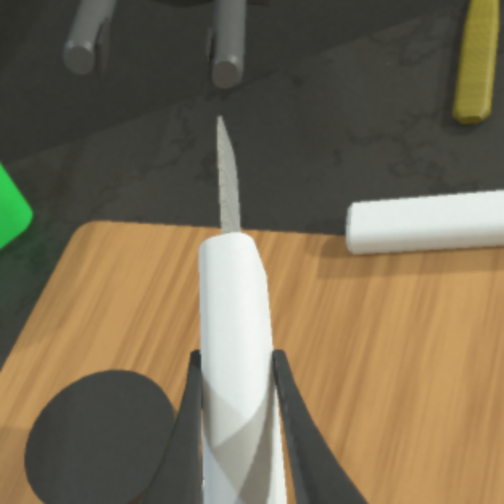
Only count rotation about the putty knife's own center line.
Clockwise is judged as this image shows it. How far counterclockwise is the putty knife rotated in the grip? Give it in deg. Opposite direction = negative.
16
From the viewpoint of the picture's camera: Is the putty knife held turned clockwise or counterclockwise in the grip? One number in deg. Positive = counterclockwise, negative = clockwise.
16
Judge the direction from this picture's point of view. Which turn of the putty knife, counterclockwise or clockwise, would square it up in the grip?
clockwise
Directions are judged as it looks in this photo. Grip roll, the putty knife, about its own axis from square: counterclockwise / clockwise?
counterclockwise
